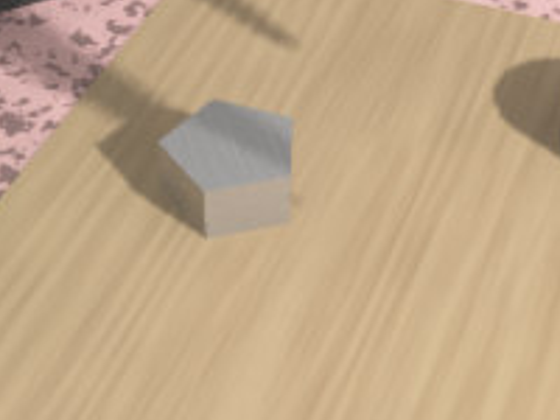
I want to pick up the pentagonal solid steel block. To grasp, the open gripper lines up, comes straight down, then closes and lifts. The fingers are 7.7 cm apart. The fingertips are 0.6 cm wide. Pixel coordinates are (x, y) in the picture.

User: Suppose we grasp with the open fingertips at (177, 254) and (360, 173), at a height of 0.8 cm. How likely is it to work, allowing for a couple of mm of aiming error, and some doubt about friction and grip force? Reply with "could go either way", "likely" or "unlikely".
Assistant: unlikely
